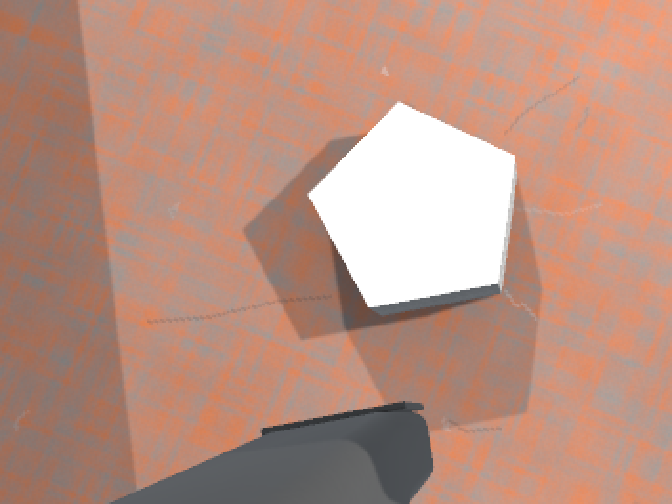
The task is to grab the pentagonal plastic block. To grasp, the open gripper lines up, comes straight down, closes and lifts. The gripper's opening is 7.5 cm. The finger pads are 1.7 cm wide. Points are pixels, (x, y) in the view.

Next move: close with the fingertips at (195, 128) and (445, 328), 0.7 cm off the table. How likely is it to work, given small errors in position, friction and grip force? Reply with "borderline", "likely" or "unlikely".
borderline
